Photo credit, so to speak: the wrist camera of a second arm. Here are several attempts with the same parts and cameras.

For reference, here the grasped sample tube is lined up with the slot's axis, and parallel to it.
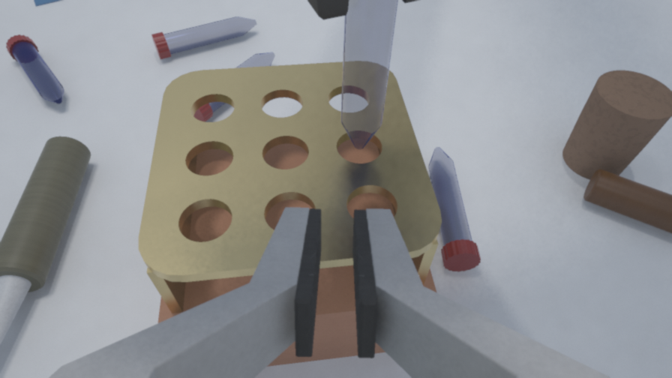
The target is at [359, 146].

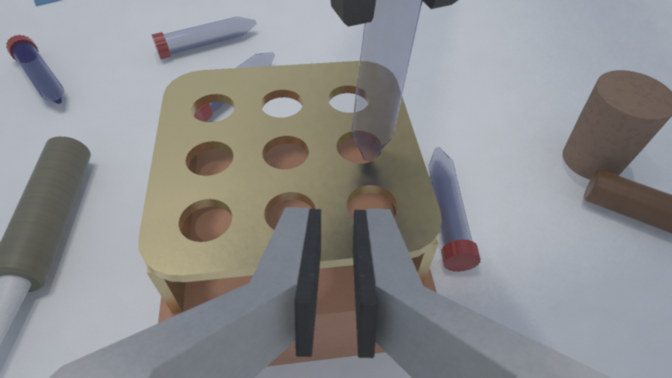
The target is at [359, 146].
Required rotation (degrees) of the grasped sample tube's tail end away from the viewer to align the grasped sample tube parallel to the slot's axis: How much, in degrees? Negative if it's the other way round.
-2
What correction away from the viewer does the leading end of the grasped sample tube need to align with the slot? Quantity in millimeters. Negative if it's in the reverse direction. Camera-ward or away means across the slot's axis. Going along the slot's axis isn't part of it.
5.0
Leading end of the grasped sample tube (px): [368, 158]

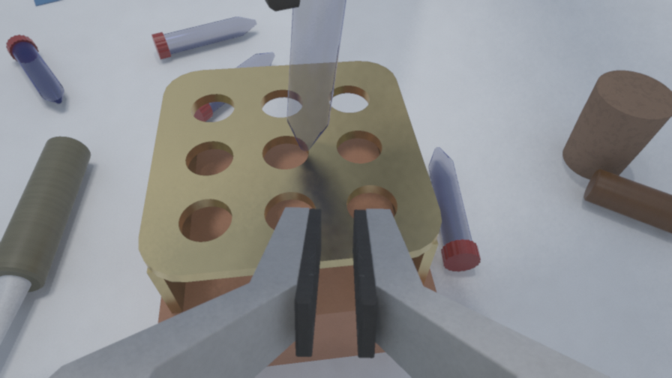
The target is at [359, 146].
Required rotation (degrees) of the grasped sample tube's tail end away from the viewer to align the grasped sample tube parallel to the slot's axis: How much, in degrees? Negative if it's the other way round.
-3
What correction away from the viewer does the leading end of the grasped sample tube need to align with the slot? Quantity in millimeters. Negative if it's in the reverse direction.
3.0
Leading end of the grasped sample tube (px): [305, 147]

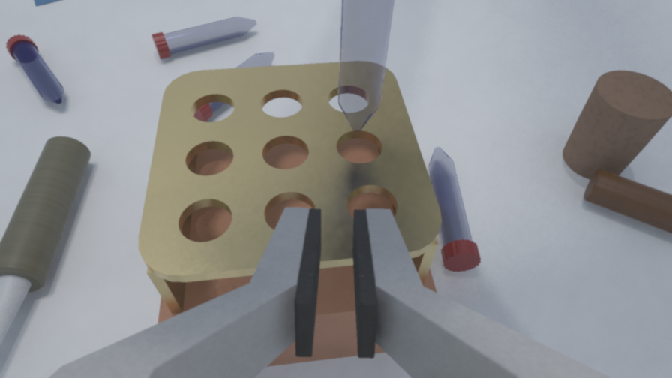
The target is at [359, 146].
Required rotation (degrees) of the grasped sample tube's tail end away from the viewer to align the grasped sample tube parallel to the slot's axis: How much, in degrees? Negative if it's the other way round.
2
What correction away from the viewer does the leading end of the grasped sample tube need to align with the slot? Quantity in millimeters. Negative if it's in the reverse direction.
-2.1
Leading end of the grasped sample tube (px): [356, 127]

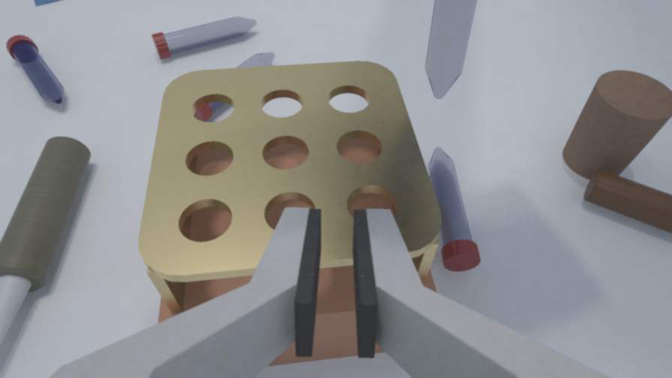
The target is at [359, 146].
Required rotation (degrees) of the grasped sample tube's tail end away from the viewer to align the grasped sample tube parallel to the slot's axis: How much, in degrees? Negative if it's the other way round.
-5
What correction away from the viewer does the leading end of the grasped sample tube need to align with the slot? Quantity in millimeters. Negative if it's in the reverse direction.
-27.3
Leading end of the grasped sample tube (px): [438, 96]

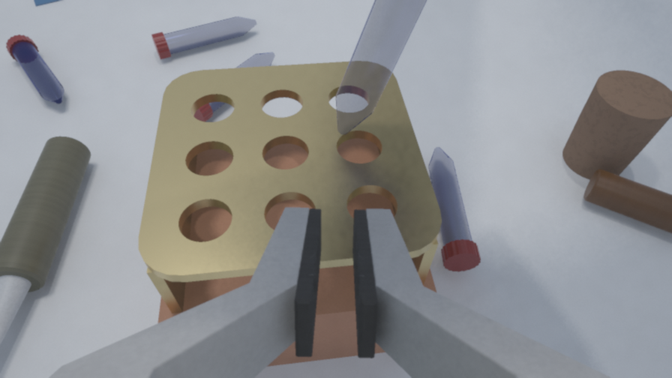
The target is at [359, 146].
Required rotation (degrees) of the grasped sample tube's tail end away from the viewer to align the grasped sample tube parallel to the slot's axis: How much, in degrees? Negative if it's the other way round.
-9
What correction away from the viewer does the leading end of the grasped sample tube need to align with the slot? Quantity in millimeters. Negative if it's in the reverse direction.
-3.6
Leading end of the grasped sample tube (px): [342, 131]
